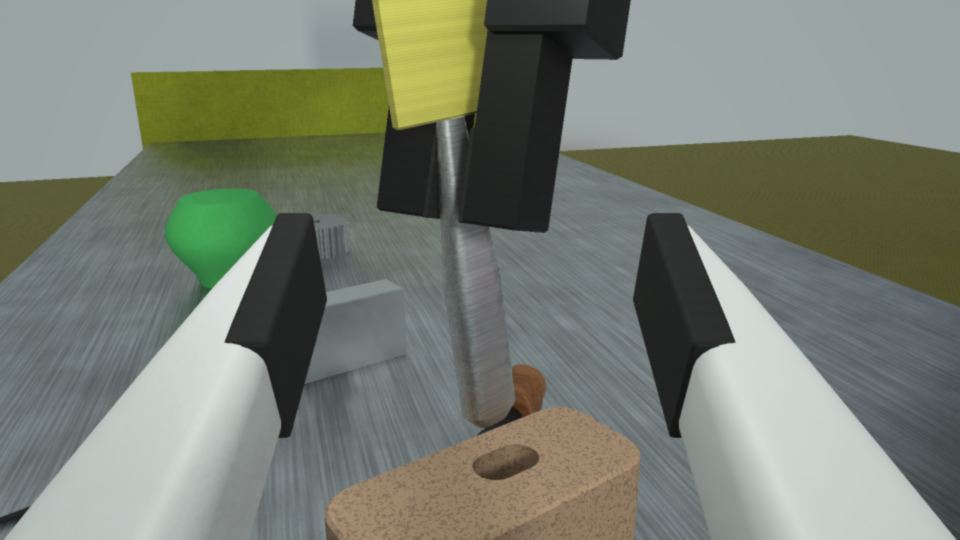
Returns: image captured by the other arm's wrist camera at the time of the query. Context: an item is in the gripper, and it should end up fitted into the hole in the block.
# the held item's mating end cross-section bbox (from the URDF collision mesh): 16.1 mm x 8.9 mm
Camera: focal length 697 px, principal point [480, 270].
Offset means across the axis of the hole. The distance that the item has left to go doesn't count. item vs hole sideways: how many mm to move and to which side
4.3 mm, right

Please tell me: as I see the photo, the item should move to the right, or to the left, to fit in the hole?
To the right

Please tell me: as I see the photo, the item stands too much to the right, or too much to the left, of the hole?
Too much to the left

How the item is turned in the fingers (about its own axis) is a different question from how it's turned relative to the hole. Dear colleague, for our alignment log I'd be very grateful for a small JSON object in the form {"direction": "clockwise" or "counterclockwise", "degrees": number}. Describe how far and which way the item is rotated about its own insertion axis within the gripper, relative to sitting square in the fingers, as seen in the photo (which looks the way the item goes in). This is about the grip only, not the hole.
{"direction": "clockwise", "degrees": 22}

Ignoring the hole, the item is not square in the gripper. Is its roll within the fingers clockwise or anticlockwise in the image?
Clockwise

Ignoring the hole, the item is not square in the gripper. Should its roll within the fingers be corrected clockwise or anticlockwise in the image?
Anticlockwise

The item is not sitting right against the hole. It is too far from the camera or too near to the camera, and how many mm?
Too far from the camera, by 2.1 mm.

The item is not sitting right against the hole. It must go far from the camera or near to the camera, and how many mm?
Near to the camera, by 2.1 mm.

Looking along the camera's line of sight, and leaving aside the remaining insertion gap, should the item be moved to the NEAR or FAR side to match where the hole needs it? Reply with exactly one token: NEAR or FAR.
NEAR

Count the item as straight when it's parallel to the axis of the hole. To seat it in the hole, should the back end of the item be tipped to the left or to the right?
right
